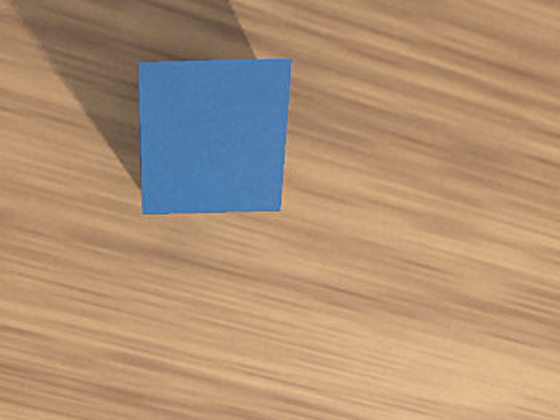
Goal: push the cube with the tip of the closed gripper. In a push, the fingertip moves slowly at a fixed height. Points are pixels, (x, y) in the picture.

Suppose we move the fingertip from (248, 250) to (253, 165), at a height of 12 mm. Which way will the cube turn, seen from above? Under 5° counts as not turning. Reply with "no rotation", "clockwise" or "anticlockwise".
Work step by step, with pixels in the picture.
In the picture, it goes mostly up.
The center of mass is at (204, 135).
The push's line passes right of the center of mass.
Pushing up, right of the center of mass, turns it counterclockwise.
Answer: anticlockwise
